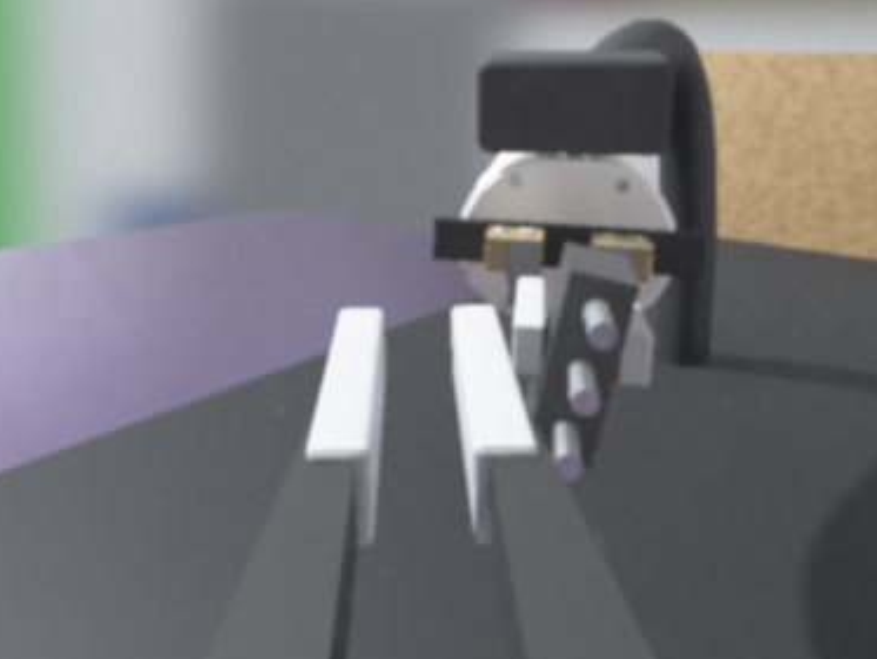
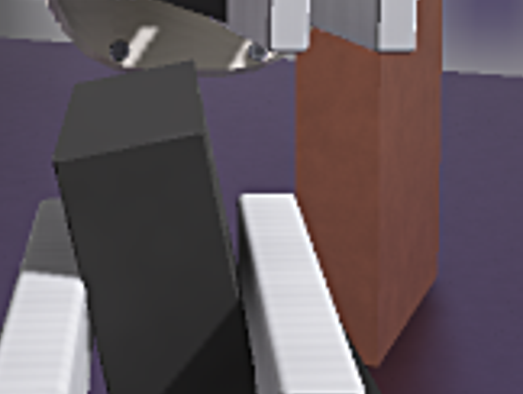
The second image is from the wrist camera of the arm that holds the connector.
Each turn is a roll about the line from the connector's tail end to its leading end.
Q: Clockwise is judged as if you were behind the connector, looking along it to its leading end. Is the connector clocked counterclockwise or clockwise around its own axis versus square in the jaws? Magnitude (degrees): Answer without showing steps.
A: counterclockwise, 10°
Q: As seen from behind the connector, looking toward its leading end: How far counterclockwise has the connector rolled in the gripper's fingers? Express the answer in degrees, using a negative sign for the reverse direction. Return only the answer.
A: 10
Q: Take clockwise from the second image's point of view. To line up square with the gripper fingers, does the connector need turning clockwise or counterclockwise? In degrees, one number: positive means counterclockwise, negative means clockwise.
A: -10
